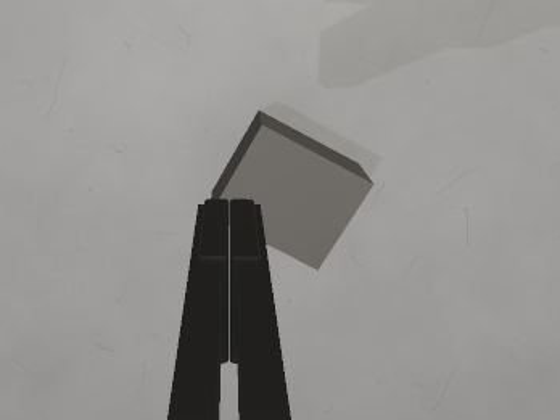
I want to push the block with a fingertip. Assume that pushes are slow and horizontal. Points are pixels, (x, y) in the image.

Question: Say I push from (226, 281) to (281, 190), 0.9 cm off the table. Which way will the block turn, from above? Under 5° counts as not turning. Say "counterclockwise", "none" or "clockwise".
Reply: none
